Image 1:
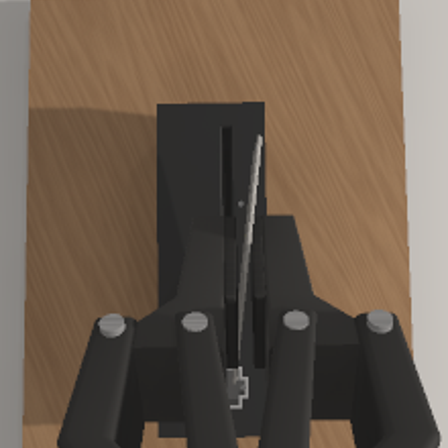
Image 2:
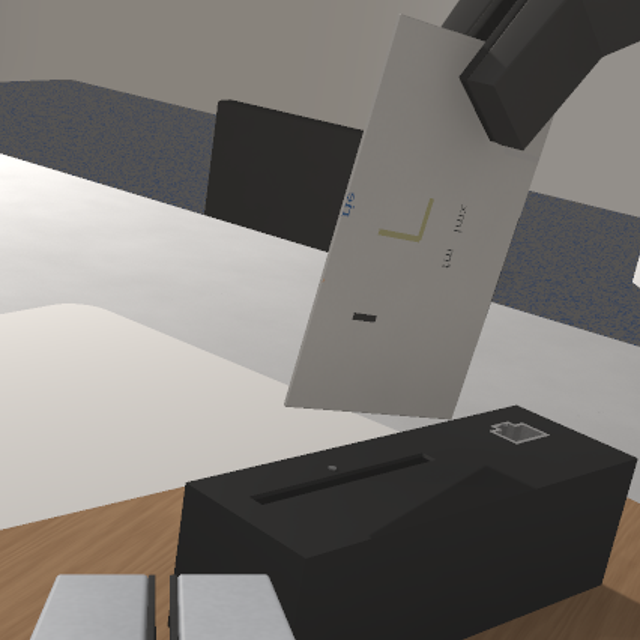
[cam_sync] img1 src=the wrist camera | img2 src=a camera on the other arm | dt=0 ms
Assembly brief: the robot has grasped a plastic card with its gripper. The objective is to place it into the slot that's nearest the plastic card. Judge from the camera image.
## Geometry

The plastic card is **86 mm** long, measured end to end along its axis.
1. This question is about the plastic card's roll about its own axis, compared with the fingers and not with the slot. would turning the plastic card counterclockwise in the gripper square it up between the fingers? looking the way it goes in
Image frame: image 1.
yes
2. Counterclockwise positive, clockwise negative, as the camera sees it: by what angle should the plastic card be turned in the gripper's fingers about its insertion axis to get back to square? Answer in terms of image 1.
7°
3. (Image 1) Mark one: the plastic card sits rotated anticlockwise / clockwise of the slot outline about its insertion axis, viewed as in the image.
clockwise
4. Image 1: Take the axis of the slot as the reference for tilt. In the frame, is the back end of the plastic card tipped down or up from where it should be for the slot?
down
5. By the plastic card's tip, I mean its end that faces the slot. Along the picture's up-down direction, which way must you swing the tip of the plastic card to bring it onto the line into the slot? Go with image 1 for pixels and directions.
Downward
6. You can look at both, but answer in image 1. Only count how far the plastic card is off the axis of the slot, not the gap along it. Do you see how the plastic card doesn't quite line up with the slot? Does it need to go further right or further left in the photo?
It needs to go further left.
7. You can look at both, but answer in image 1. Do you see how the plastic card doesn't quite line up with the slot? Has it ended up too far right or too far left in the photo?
It's ended up too far right.
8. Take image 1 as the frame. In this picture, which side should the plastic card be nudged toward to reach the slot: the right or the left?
It should be nudged toward the left.
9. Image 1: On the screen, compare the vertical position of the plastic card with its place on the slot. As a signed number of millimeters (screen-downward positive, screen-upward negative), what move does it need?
-12.1 mm
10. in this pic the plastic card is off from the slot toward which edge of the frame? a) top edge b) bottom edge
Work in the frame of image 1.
b
